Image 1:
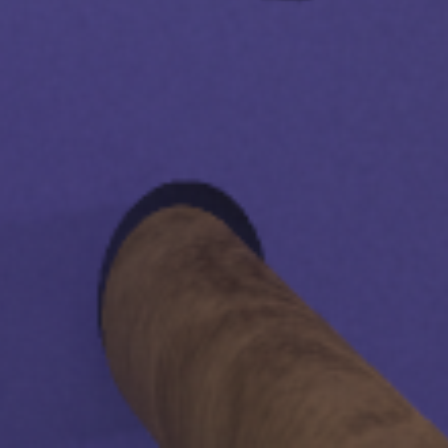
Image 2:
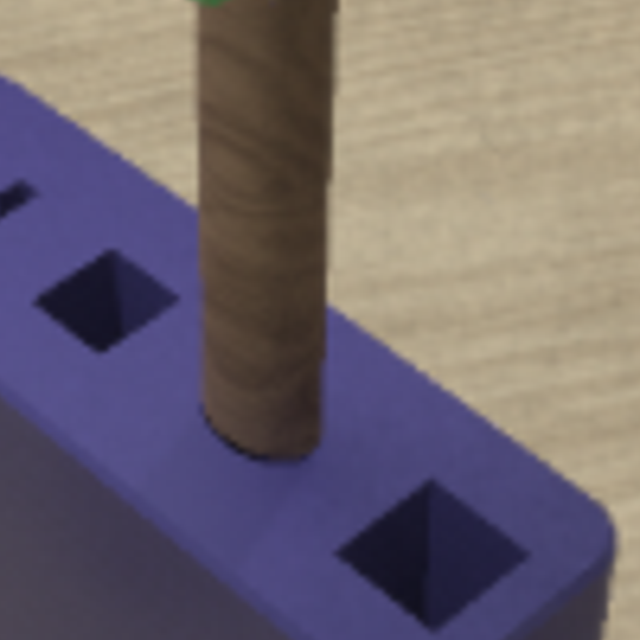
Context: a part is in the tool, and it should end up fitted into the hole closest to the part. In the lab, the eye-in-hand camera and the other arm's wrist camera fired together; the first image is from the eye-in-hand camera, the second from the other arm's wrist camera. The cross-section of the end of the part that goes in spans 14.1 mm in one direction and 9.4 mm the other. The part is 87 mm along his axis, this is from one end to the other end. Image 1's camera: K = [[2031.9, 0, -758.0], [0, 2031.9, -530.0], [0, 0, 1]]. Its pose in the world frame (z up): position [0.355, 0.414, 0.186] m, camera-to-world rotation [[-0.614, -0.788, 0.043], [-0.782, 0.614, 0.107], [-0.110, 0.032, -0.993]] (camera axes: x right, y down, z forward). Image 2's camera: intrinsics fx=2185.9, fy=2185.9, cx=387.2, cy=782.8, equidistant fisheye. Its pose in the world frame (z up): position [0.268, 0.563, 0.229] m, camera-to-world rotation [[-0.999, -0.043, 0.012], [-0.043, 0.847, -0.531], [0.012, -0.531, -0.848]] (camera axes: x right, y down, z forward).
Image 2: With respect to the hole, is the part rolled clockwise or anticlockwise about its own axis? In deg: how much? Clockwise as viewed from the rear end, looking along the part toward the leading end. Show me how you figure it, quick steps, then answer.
Across its leading end, its midline runs from (212,384) to (313,448)
Matched to the hole, that would run from (216,381) to (309,452)
So it's rolled about 6° anticlockwise
Answer: 6° anticlockwise

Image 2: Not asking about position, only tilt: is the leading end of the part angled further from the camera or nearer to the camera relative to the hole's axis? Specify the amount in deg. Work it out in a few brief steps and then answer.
Leading end at (262,416)
50 mm back along its center line: (265,20)
If it were straight, that would be at (244,32)
The difference has a component of 11.5 px further from the camera
At about 7.06 px/mm, that's 11.5 / 7.06 = 1.6 mm
Its rear end leans asin(1.6 / 50) = 2° that way, so its leading end points nearer to the camera
Answer: 2° nearer

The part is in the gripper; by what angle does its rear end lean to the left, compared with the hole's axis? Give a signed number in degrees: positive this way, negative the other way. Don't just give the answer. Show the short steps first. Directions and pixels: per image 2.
Leading end at (262,416)
50 mm back along its center line: (265,20)
If it were straight, that would be at (244,32)
The difference has a component of 21.2 px to the right
At about 11.68 px/mm, that's 21.2 / 11.68 = 1.8 mm
Its rear end leans asin(1.8 / 50) = 2° that way, so its leading end points to the left
Answer: -2

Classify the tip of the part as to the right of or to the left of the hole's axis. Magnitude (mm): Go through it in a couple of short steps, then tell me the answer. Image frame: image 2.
Leading end at (262,416), hole at (260,419)
Gap along the axis ≈ 1.5 mm
Pushed straight in, it lands at (262,425)
Its miss has a component of 1.7 px to the right
Scale that way ≈ 9.71 px/mm
Offset = 1.7 / 9.71 = 0.2 mm
Answer: 0.2 mm right
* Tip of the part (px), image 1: (182,321)
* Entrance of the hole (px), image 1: (182,298)
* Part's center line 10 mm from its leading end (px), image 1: (255,404)
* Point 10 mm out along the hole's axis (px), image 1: (245,377)
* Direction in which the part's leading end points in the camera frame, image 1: [0.06, -0.03, 1.00]
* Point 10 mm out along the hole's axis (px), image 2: (257,353)
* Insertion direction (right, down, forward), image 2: [-0.01, 0.53, 0.85]
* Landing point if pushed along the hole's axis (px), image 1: (173,310)
